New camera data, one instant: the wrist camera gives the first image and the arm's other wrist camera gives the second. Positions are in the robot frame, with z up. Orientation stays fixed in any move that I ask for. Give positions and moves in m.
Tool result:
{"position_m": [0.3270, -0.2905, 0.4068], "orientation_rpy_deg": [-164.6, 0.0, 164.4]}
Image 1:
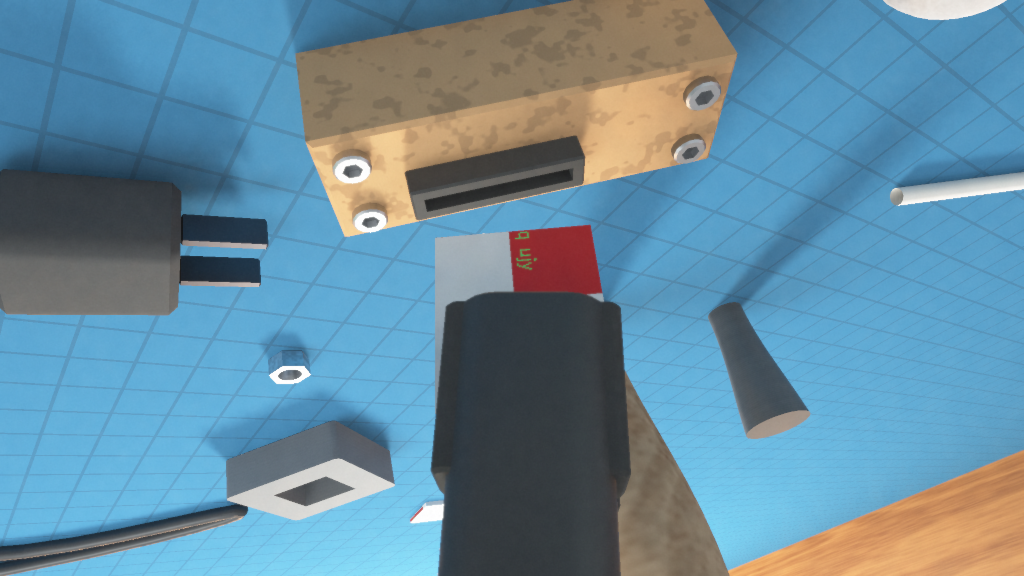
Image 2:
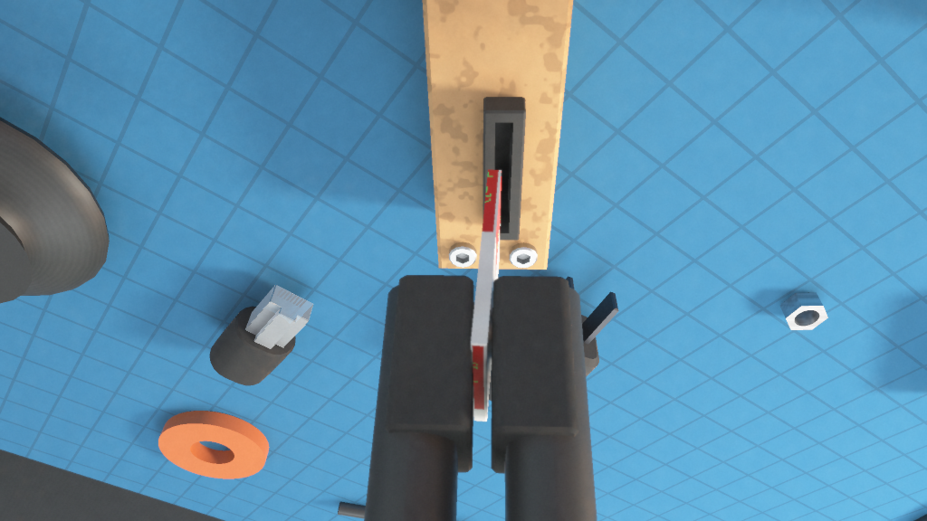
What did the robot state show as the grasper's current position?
[0.3270, -0.2905, 0.4068]

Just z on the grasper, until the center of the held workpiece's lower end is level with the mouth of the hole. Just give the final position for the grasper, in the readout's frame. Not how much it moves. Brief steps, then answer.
Now at [0.3270, -0.2905, 0.4068]
Move by [0.0000, 0.0000, -0.0106]
x: 0.3270 + 0.0000 = 0.3270
y: -0.2905 + 0.0000 = -0.2905
z: 0.4068 - 0.0106 = 0.3962
Answer: [0.3270, -0.2905, 0.3962]

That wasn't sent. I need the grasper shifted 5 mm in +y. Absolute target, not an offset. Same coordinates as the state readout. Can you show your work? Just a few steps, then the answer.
Now at [0.3270, -0.2905, 0.4068]
Move by [0.0000, 0.0050, 0.0000]
x: 0.3270 + 0.0000 = 0.3270
y: -0.2905 + 0.0050 = -0.2855
z: 0.4068 + 0.0000 = 0.4068
Answer: [0.3270, -0.2855, 0.4068]
